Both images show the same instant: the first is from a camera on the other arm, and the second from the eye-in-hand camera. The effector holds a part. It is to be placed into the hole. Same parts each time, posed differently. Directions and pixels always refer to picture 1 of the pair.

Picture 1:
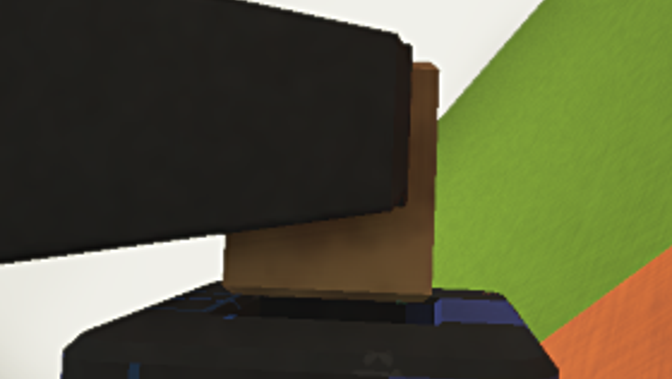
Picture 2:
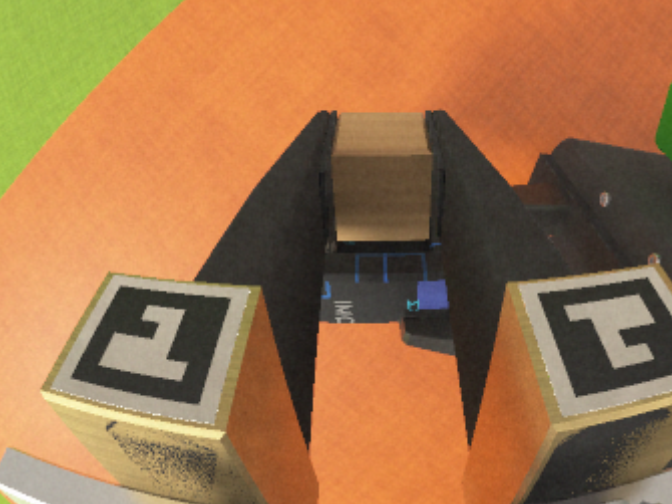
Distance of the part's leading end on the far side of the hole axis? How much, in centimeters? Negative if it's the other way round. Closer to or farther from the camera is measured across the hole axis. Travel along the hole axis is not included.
0.00

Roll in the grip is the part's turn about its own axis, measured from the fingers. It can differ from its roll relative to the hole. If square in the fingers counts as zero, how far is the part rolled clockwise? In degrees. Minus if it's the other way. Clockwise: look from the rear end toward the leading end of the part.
0

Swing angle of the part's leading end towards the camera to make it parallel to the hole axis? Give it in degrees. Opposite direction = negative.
0

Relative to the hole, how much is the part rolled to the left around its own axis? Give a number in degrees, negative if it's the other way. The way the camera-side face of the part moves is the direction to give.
0

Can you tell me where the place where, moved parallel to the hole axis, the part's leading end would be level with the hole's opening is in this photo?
(337,305)

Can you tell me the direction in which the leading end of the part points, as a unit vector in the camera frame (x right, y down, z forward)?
[-0.04, 1.00, -0.06]

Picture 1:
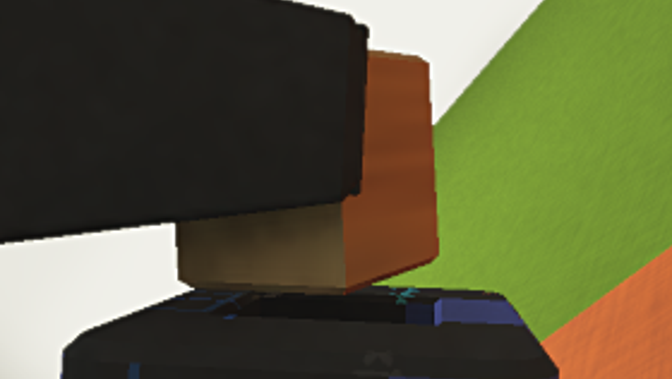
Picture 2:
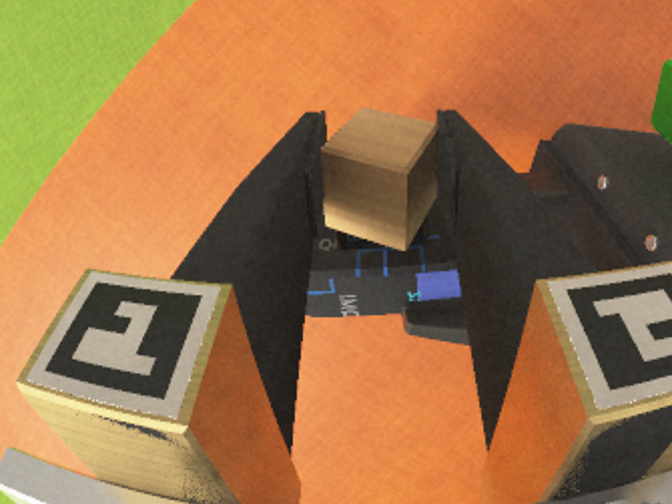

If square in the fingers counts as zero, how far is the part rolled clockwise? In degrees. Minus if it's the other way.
25

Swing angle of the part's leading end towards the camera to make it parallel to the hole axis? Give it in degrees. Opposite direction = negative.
4

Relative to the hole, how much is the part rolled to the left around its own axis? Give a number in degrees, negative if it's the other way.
25

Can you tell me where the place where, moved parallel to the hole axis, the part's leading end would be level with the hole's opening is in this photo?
(313,304)

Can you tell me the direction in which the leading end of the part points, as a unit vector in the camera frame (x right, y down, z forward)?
[0.05, 1.00, 0.01]

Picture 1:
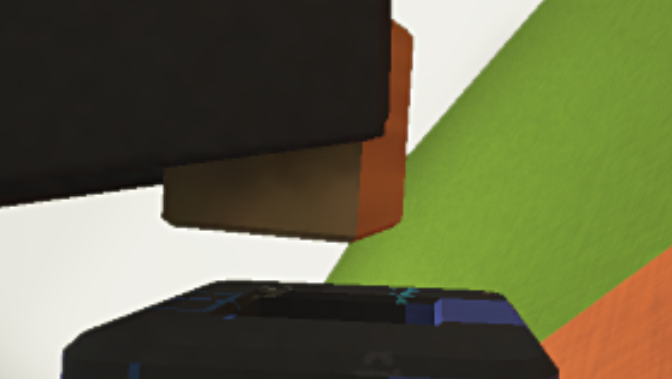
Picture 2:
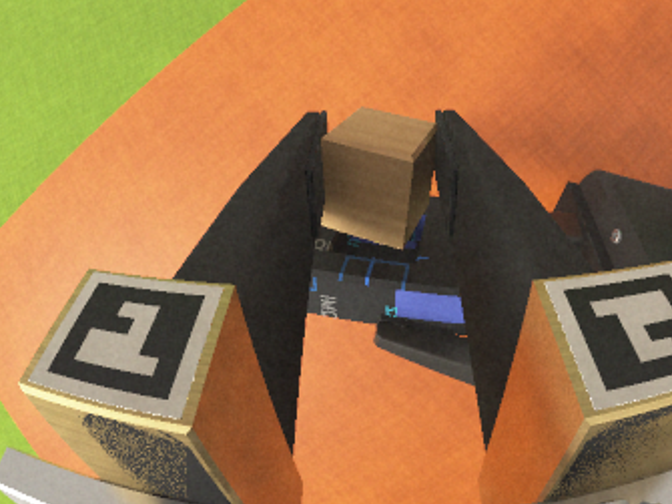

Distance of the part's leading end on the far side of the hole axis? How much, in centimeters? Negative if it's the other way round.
0.10

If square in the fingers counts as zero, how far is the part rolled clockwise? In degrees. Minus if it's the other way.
21

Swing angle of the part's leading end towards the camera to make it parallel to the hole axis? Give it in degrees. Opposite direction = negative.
4

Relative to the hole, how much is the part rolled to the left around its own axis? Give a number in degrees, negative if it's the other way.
10

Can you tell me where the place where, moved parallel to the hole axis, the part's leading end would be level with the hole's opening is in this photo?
(287,302)

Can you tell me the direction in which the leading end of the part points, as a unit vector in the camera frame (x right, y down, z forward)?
[-0.07, 1.00, 0.01]

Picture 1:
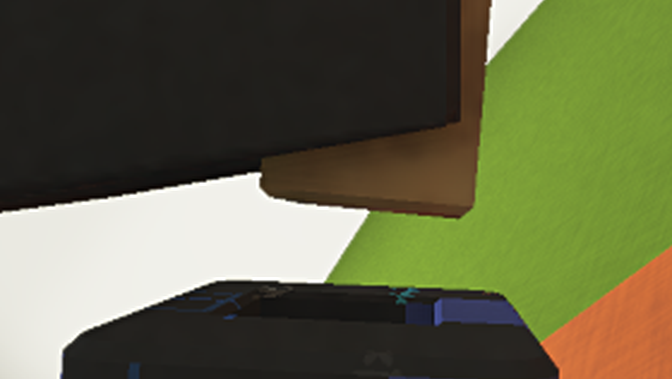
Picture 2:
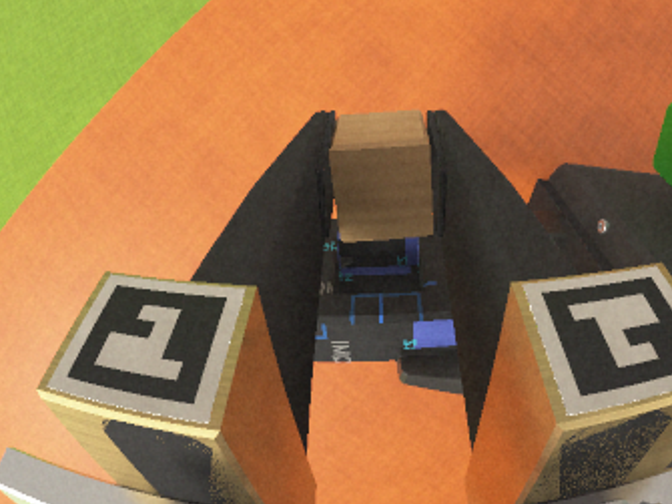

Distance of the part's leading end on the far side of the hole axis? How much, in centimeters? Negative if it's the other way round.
-0.31

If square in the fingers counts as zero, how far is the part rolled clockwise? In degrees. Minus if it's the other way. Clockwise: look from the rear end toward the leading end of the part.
0

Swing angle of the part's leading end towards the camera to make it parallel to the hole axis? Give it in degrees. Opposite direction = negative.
-2

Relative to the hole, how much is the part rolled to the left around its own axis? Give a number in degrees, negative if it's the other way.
1

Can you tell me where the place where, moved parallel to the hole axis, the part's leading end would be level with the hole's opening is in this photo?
(369,309)

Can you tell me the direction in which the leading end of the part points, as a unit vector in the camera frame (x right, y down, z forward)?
[-0.10, 0.99, -0.10]

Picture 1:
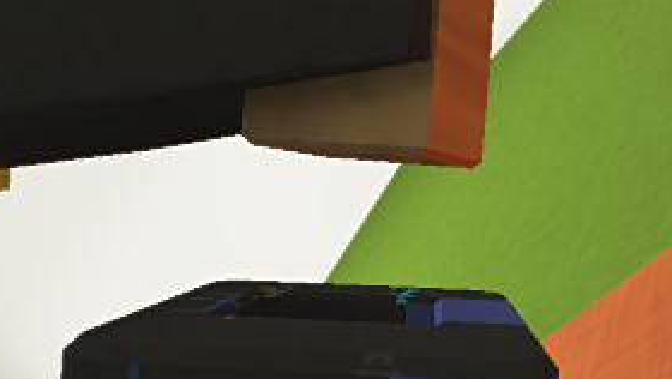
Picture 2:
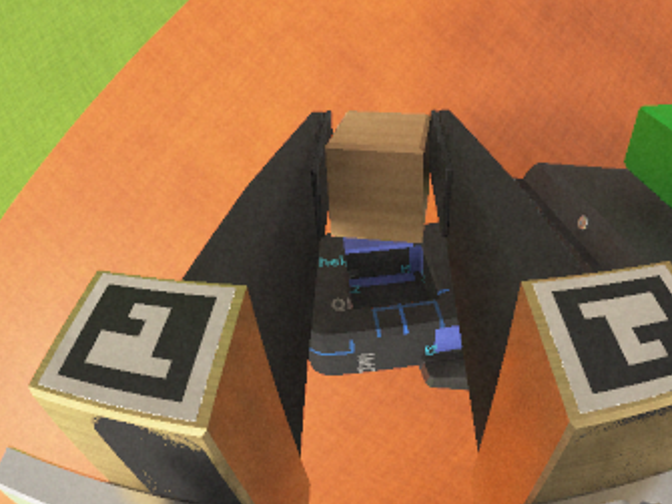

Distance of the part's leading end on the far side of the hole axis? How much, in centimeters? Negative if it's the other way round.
0.09

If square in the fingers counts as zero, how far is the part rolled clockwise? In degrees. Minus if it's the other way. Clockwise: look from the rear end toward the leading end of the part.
10

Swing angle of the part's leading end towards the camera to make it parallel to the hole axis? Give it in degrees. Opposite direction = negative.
0

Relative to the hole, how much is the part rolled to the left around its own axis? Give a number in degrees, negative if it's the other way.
18

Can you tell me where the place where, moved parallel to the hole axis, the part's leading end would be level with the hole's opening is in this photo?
(362,304)

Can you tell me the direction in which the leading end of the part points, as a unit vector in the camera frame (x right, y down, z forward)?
[-0.09, 0.99, -0.05]
